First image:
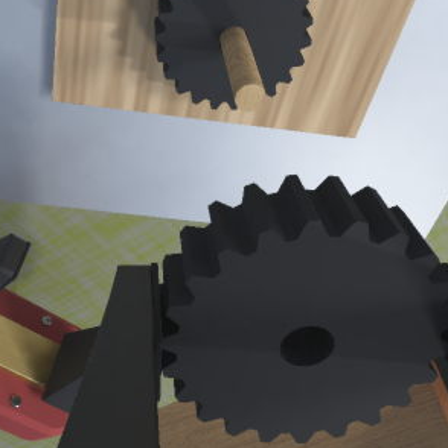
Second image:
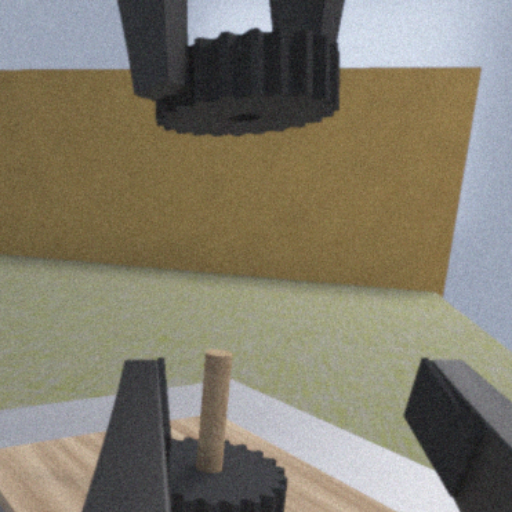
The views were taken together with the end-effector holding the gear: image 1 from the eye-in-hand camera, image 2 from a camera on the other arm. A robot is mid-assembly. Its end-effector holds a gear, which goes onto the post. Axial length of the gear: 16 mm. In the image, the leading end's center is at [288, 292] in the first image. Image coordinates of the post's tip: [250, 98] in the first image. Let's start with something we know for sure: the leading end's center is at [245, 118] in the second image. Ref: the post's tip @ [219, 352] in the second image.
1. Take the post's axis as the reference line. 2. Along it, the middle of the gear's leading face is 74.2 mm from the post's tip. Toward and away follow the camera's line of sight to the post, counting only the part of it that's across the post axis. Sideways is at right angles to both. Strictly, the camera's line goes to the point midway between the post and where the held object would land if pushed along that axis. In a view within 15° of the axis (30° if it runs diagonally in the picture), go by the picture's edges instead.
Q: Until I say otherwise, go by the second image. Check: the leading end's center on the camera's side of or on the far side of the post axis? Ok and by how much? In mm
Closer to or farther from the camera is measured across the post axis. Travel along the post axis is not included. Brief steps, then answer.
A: The second image: leading end at [245, 118], post at [219, 352]
The first image: leading end at [288, 292], post at [250, 98]
Let g be the gap along the axis, d the offset away from the second image's camera, and s the offset to the right in the second image
s ≈ 1.7 mm
In the second image it looks 70.8 mm out along the axis: 0.97 g + 0.25 d = 70.8
In the first image it looks -3.6 mm across the axis (right is positive): 0.93 d + 0.37 s = -3.6
Solving: g = 74.2 mm, d = -4.5 mm
So: Camera's side, 4.5 mm
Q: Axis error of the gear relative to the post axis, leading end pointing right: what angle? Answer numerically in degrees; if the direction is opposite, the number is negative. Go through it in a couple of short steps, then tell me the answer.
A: Leading end at [245, 118]
10 mm back along its center line: [244, 83]
If it were straight, that would be at [248, 82]
The difference has a component of 3.4 px left
At about 3.41 px/mm, that's 3.4 / 3.41 = 1.0 mm
Its rear end leans asin(1.0 / 10) = 6° that way, so its leading end points right
So: 6
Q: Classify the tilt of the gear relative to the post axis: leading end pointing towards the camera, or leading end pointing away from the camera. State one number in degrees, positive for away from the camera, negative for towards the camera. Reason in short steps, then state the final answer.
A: If it were straight, the gear would be seen about 97° from end-on
It's seen about 102° from end-on
Its rear end leans 102 - 97 = 5° away from the camera, so its leading end points towards the camera
So: -5
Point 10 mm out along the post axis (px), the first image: [255, 115]
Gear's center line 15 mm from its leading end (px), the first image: [305, 342]
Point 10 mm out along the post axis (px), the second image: [221, 323]
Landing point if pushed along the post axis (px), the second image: [223, 356]
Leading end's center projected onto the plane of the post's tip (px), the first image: [241, 111]
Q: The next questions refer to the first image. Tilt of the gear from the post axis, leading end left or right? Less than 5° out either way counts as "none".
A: none
